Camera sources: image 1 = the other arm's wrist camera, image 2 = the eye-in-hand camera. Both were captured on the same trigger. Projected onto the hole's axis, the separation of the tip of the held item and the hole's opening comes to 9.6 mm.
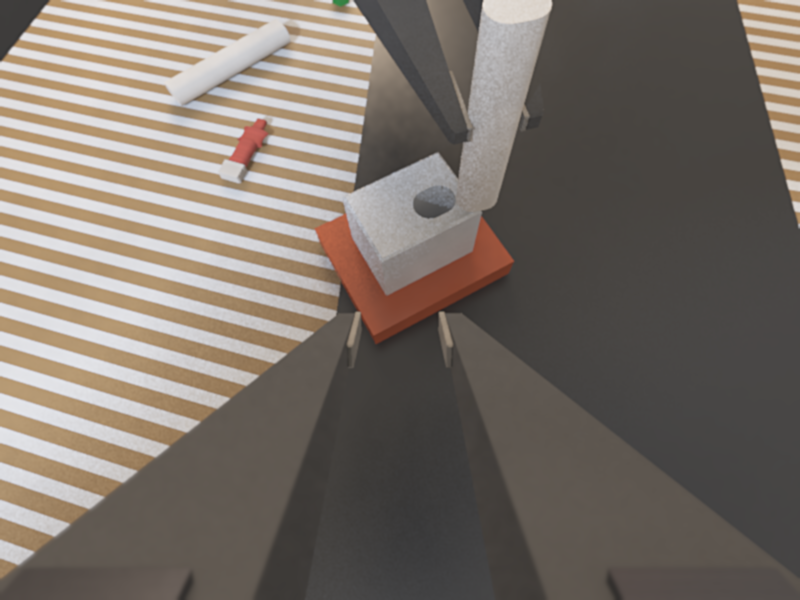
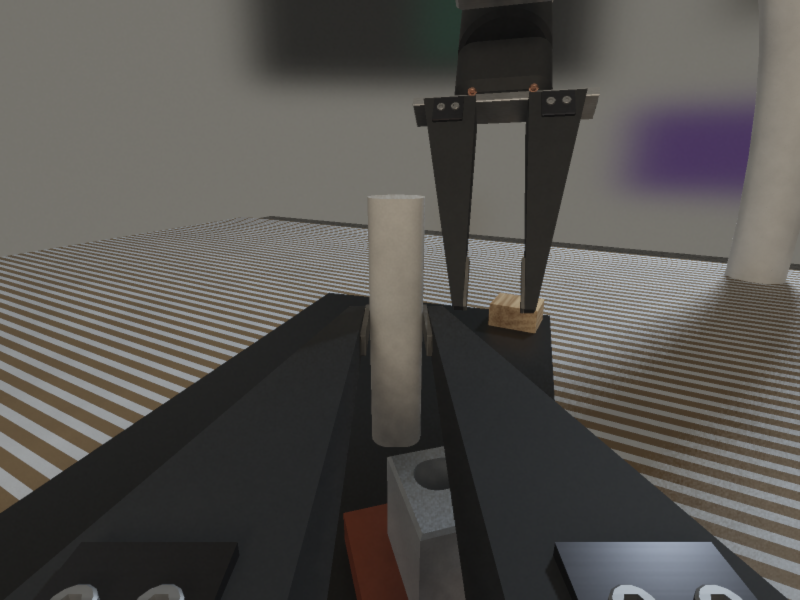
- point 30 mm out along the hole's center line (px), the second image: (444, 401)
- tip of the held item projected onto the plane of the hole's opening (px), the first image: (473, 210)
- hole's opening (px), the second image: (441, 472)
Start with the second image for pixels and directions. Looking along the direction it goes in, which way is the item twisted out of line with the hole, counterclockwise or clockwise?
It's twisted 16° clockwise out of line.
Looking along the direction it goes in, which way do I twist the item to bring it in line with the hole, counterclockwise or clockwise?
Twist it 16° counterclockwise.
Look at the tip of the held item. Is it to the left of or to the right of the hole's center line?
left
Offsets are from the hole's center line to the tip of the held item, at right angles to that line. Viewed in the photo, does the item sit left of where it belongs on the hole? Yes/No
Yes
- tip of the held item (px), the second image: (396, 435)
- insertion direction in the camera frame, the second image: [0.00, 0.95, 0.31]
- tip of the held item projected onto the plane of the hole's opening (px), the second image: (396, 456)
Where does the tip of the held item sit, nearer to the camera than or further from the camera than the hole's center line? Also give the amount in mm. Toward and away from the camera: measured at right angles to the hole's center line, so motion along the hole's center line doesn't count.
further, 7.7 mm
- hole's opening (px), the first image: (434, 201)
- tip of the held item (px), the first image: (476, 197)
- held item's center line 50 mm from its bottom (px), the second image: (396, 311)
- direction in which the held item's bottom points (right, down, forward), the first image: [0.03, 0.38, 0.93]
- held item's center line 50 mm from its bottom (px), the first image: (494, 112)
